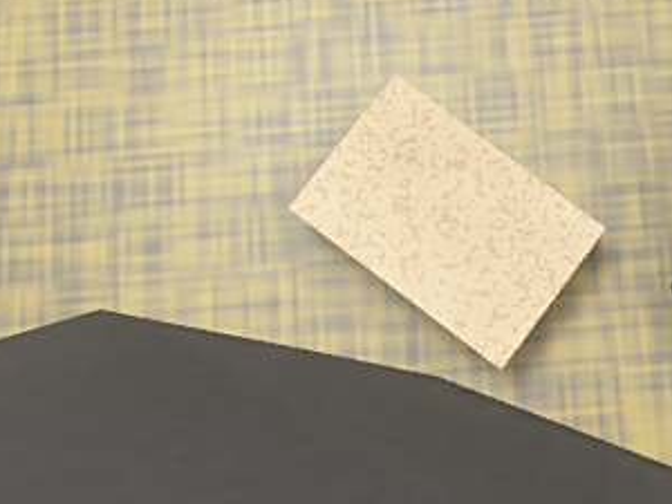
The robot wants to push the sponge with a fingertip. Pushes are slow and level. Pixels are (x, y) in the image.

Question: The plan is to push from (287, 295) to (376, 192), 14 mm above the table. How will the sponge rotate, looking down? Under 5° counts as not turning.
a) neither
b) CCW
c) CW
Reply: c
